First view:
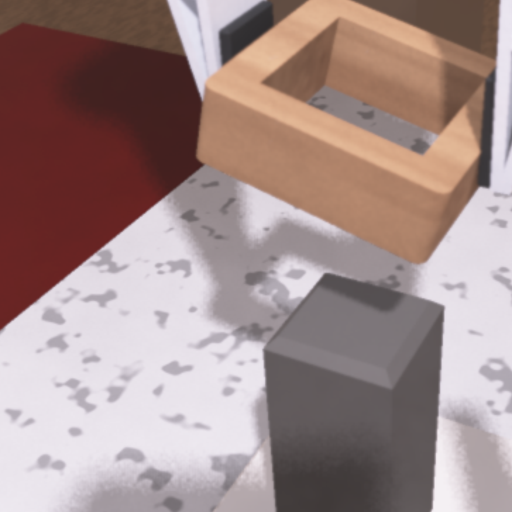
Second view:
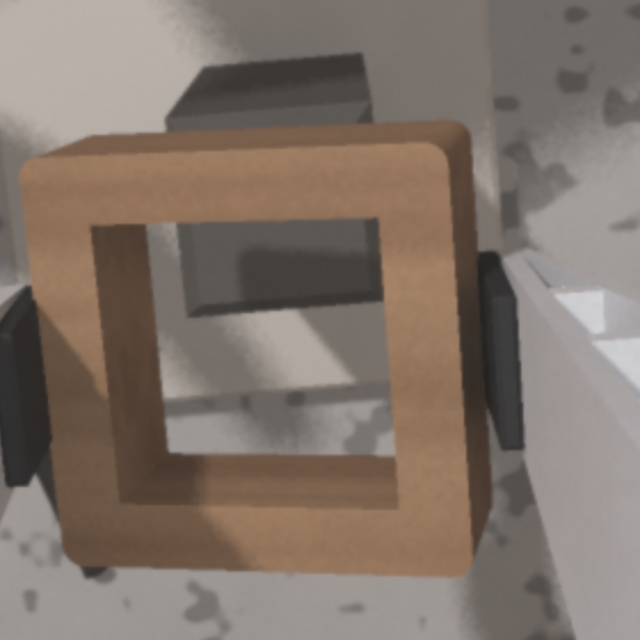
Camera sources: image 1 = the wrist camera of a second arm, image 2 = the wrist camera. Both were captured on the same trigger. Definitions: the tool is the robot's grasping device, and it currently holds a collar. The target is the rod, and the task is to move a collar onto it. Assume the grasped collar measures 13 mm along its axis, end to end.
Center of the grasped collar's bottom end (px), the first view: (359, 151)
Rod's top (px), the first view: (355, 317)
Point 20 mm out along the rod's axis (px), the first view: (354, 220)
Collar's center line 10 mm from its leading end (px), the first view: (373, 98)
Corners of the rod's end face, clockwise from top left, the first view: (329, 272), (430, 300), (385, 369), (277, 336)
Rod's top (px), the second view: (277, 214)
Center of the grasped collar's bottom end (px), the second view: (284, 325)
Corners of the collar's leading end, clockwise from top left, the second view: (76, 135), (471, 118), (494, 518), (117, 510)
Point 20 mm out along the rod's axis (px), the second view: (270, 254)
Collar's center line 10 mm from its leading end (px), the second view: (254, 356)
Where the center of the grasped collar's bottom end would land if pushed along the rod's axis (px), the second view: (292, 253)
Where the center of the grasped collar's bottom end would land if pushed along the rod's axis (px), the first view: (360, 300)
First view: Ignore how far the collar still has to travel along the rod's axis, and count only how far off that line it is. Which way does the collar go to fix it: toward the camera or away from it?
Toward the camera, 5 mm.
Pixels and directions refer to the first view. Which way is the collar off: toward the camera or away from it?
Away from the camera, 5 mm.
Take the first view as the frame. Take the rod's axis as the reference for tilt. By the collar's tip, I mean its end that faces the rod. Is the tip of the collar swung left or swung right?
It's swung left.
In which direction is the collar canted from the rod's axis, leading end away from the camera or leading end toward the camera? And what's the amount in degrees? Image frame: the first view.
Away, 7°
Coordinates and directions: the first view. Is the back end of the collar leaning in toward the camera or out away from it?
toward
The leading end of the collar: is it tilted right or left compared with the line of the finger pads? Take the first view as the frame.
Left
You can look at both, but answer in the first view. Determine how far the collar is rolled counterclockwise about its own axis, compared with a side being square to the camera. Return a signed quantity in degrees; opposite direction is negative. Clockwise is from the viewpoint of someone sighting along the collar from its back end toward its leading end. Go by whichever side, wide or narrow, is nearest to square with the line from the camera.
-17
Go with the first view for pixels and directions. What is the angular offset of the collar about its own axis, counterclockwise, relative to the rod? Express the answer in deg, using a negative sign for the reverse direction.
-1
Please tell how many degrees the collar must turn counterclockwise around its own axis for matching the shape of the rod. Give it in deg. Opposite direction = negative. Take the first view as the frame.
1
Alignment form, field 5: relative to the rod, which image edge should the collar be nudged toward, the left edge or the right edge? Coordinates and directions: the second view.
Left edge
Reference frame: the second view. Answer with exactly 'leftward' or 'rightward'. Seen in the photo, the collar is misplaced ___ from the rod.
rightward
